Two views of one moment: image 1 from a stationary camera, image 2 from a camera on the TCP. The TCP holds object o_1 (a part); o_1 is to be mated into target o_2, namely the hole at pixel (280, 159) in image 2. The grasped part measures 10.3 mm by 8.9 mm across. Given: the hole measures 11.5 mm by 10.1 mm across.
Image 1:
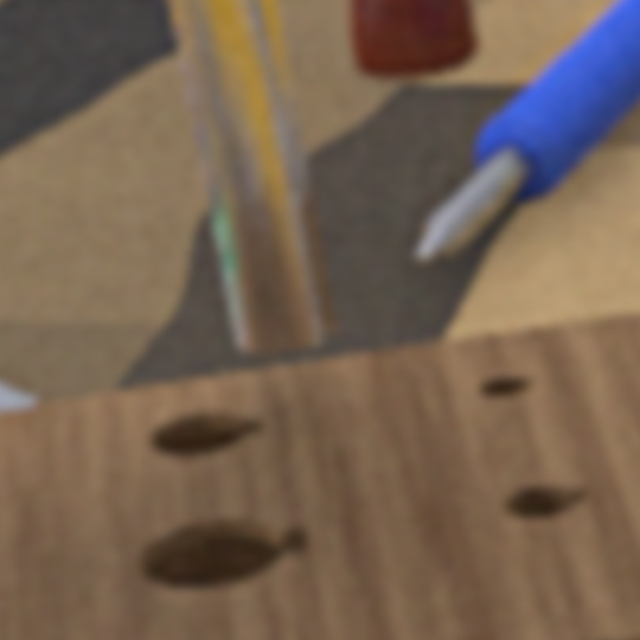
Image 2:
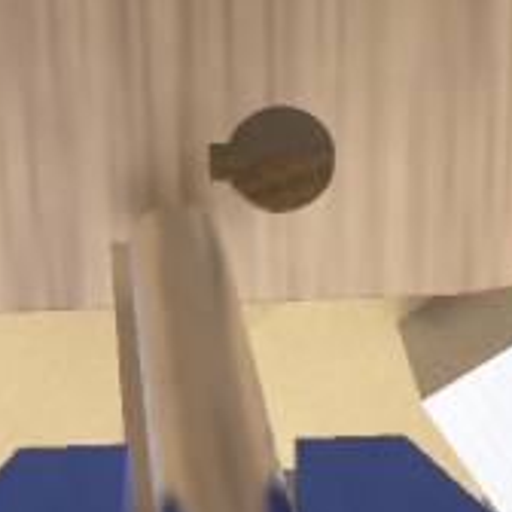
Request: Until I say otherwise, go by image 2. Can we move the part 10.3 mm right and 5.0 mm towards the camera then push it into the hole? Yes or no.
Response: No. Swing the part's back end 2.4° left, pivoting on its leading end. Then make that move, and push it straight in.
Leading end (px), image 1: (280, 338)
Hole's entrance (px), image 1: (198, 434)
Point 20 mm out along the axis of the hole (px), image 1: (170, 254)
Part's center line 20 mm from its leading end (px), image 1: (246, 160)
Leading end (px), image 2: (176, 250)
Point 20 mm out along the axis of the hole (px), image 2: (296, 231)
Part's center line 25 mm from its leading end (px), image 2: (194, 355)
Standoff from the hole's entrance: 6.5 mm
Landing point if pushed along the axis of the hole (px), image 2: (175, 226)
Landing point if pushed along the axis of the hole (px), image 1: (289, 395)
